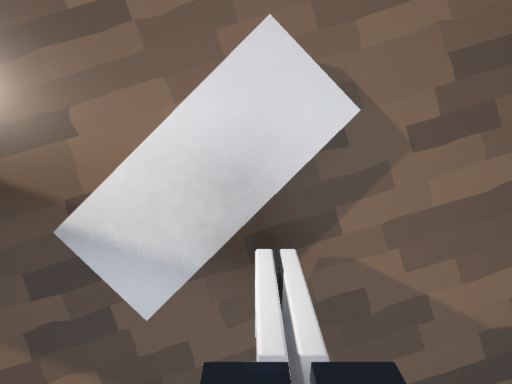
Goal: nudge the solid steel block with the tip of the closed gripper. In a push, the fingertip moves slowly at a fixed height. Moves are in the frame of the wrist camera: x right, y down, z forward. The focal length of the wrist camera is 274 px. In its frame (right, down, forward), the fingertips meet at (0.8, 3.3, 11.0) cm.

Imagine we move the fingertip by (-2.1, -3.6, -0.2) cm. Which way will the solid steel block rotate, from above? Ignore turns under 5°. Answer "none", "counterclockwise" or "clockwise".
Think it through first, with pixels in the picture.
The push goes from (274, 272) to (220, 183).
In the picture, it goes mostly up.
The center of mass is at (211, 172).
The push's line passes through the center of mass.
Pushing up, through the center of mass, slides it with almost no turn.
Answer: none
